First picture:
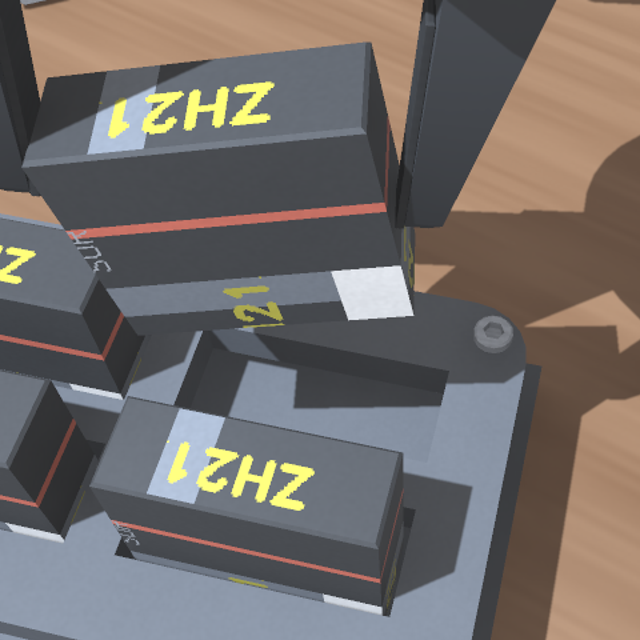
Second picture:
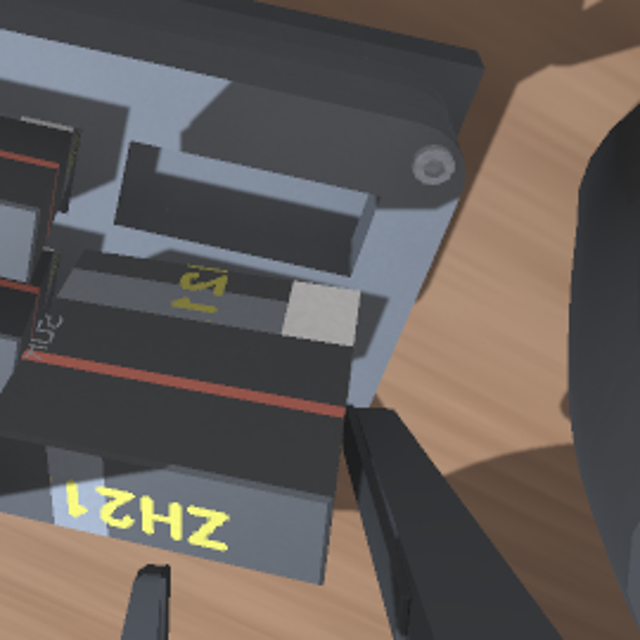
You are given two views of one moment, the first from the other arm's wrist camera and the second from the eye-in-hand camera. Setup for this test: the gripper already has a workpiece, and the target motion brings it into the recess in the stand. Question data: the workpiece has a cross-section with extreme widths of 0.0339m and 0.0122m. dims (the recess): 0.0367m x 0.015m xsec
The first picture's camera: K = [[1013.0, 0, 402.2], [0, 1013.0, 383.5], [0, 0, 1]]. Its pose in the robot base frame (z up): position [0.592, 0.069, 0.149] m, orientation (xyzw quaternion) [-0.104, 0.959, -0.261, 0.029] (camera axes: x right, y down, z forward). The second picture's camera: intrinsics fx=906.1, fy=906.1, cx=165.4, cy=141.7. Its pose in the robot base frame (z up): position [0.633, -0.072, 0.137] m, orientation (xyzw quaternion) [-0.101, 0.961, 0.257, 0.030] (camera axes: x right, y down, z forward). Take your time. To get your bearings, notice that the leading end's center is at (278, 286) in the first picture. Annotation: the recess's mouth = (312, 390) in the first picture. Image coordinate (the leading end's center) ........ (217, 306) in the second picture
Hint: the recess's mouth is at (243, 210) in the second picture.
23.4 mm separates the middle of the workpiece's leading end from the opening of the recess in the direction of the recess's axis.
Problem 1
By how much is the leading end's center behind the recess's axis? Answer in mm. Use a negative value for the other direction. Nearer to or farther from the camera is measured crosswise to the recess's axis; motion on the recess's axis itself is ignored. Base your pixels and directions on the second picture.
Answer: -1.0

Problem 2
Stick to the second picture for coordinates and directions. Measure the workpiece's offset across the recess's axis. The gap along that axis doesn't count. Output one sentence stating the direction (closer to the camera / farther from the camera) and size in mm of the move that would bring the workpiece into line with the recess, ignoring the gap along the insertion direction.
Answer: Move it 1.0 mm farther from the camera.

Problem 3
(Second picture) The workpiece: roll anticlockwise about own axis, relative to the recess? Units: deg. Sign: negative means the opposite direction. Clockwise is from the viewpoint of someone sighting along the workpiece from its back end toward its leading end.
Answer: 12

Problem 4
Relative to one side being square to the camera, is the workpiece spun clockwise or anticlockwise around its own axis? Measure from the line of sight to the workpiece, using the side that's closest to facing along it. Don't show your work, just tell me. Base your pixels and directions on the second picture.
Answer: anticlockwise

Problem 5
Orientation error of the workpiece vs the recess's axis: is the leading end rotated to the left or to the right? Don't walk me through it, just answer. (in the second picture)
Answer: right

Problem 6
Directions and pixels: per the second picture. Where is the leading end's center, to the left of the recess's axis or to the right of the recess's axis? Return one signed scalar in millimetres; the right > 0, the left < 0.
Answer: -2.4

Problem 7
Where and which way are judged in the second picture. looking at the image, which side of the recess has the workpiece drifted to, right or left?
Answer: left
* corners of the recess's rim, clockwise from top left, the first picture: (205, 323), (449, 371), (427, 462), (171, 409)
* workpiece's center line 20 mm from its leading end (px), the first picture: (229, 175)
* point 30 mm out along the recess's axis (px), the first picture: (291, 260)
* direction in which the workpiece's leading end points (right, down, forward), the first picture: [0.16, 0.50, 0.85]
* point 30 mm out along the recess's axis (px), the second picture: (234, 351)
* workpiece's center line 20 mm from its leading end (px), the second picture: (177, 425)
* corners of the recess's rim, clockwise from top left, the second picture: (130, 140), (381, 196), (350, 277), (113, 224)
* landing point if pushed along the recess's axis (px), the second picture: (227, 203)
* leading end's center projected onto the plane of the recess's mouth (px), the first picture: (295, 383)

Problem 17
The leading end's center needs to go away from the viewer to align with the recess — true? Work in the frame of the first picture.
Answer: no

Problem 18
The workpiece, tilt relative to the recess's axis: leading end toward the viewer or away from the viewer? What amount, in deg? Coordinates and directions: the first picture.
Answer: toward, 2°
